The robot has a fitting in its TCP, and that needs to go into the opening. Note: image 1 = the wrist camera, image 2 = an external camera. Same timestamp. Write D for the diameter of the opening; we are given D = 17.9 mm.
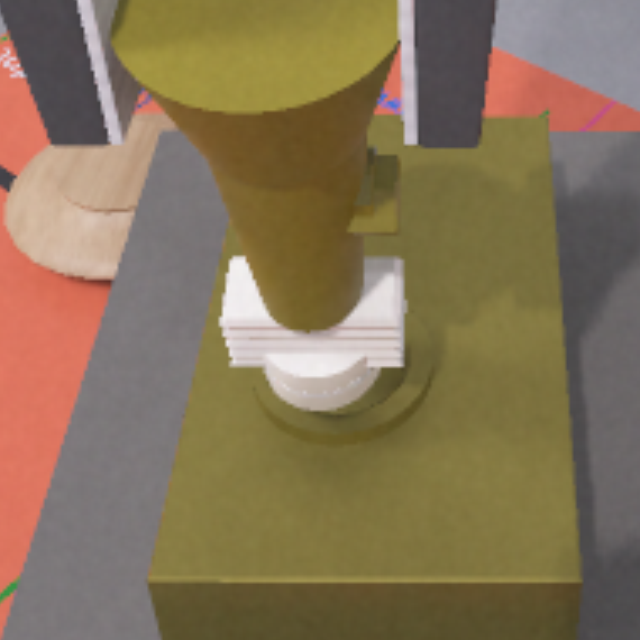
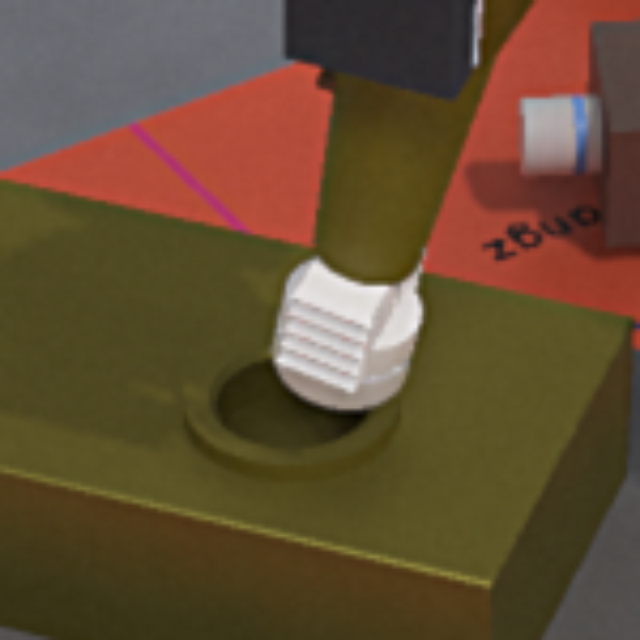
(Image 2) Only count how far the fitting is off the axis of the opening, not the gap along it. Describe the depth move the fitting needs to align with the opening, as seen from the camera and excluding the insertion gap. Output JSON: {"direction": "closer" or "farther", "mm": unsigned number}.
{"direction": "farther", "mm": 3.7}
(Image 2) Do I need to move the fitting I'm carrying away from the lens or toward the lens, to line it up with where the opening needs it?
I need to move it away from the lens.
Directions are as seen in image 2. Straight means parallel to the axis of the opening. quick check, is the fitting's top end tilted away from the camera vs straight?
no
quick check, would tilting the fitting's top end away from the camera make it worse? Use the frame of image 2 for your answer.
no
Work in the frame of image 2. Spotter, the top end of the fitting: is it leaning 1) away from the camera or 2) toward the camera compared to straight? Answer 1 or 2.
2
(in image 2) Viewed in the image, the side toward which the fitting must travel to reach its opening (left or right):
Left
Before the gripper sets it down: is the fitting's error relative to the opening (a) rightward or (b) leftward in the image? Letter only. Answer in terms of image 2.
a
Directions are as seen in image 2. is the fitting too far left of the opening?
no
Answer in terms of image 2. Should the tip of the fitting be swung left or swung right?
It should be swung right.
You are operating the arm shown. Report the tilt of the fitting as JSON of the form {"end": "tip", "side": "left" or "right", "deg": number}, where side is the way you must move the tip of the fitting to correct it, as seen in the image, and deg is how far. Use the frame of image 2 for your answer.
{"end": "tip", "side": "right", "deg": 11}
